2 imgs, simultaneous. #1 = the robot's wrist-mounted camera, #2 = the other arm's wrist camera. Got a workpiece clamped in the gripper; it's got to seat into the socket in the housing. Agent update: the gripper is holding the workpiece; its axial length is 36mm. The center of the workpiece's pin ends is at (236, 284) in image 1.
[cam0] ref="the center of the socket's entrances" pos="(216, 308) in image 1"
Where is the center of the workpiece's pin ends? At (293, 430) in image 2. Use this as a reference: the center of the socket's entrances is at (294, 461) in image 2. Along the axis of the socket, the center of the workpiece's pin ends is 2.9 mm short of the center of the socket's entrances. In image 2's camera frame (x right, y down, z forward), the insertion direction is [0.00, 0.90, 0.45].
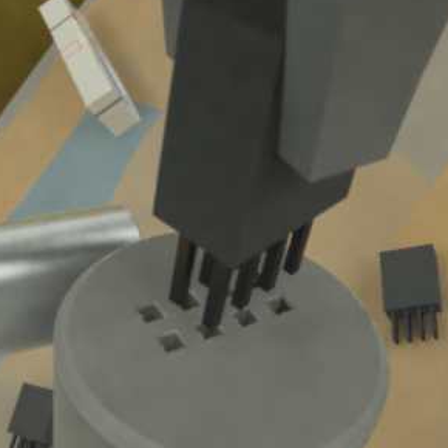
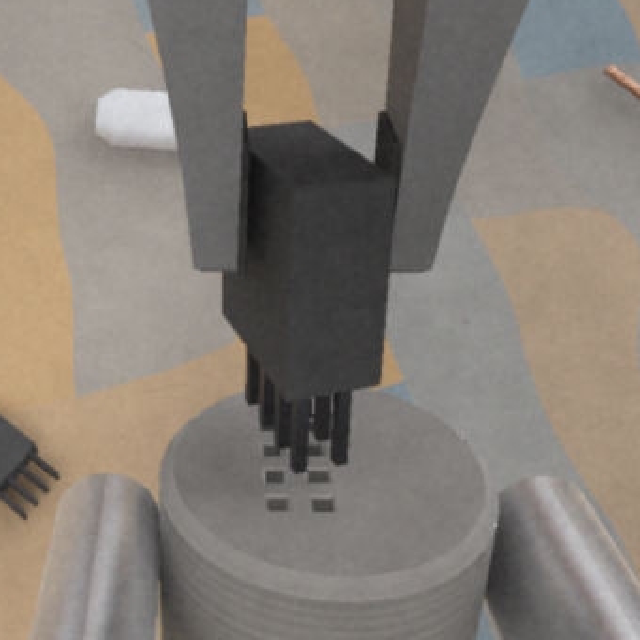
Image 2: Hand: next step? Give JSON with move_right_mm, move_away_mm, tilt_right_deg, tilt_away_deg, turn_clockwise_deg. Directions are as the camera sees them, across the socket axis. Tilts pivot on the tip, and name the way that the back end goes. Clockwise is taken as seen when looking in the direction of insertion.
{"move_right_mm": 0.4, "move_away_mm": -2.3, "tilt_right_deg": 1, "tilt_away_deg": -2, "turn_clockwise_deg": 17}
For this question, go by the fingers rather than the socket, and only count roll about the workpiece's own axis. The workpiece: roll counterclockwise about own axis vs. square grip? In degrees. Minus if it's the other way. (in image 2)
+17
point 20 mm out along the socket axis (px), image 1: (244, 169)
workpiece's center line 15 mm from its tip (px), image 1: (261, 178)
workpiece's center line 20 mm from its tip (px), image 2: (298, 281)
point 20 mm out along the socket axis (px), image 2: (303, 317)
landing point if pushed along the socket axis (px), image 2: (292, 449)
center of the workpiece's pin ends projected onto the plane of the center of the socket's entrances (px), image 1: (232, 302)
